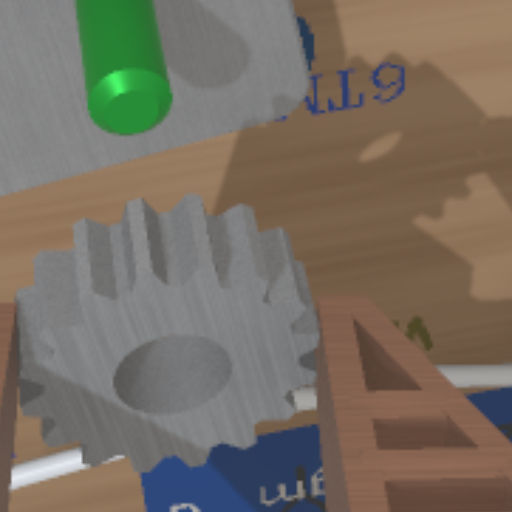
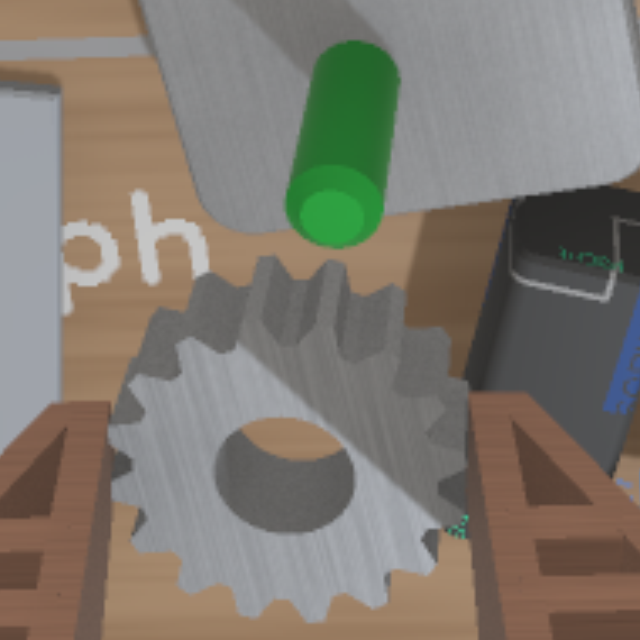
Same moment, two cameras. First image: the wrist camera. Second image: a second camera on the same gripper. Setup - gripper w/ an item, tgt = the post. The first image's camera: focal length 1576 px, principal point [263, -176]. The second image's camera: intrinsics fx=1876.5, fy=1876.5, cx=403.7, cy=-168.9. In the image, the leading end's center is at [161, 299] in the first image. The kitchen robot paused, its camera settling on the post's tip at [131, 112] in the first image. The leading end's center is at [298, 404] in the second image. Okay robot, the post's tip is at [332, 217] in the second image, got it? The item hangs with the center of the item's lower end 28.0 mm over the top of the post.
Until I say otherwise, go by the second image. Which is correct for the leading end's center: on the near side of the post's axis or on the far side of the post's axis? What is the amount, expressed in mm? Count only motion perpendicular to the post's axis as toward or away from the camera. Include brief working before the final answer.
The second image: leading end at [298, 404], post at [332, 217]
The first image: leading end at [161, 299], post at [131, 112]
Let g be the gap along the axis, d the offset away from the second image's camera, and s the offset to the right in the second image
s ≈ -0.1 mm
In the second image it looks 15.5 mm out along the axis: 0.57 g + 0.82 d = 15.5
In the first image it looks 18.6 mm out along the axis: 0.64 g - 0.74 d - 0.19 s = 18.6
Solving: g = 28.2 mm, d = -0.7 mm
Answer: Near side, 0.7 mm
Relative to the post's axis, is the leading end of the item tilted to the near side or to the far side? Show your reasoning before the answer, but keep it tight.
If it were straight, the item would be seen about 40° from end-on
It's seen about 37° from end-on
Its rear end leans 40 - 37 = 3° to the near side, so its leading end points to the far side
Answer: Far side
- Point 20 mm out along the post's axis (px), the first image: [151, 236]
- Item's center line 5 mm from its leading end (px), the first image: [167, 340]
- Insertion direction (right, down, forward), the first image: [-0.17, -0.49, 0.86]
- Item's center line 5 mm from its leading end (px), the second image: [290, 443]
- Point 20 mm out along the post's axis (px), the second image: [309, 349]
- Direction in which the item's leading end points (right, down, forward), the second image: [0.06, -0.34, 0.94]
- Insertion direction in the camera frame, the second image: [0.07, -0.39, 0.92]
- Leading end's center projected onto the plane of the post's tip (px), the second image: [331, 211]
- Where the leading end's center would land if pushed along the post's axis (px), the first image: [132, 117]
